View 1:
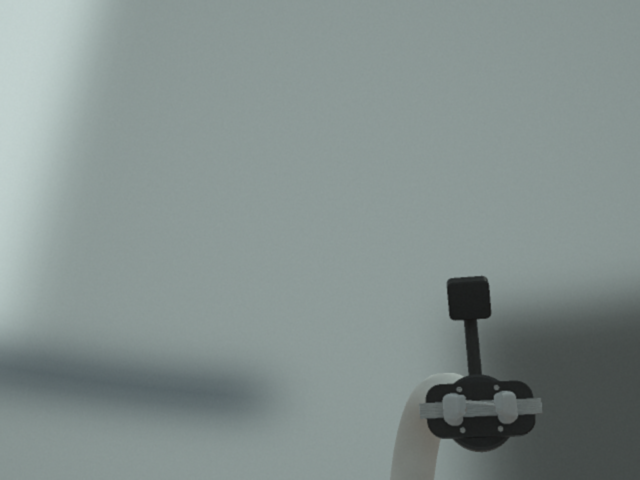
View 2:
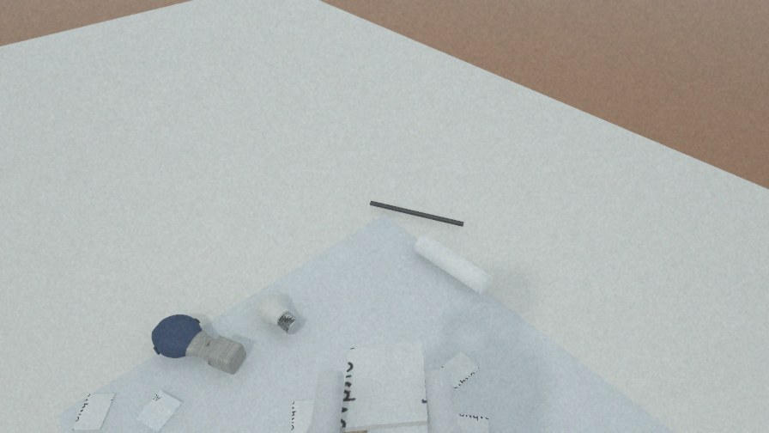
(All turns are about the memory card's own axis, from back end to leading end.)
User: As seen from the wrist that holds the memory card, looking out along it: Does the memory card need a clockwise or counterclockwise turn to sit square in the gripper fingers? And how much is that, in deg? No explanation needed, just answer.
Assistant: clockwise, 8°
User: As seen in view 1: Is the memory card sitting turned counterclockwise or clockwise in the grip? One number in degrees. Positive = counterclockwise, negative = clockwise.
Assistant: -8
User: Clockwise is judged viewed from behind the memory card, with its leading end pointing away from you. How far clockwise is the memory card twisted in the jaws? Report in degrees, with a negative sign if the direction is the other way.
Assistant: -8
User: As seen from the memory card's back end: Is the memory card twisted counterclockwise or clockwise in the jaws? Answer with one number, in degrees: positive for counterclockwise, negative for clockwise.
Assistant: +8
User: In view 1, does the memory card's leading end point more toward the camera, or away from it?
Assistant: toward
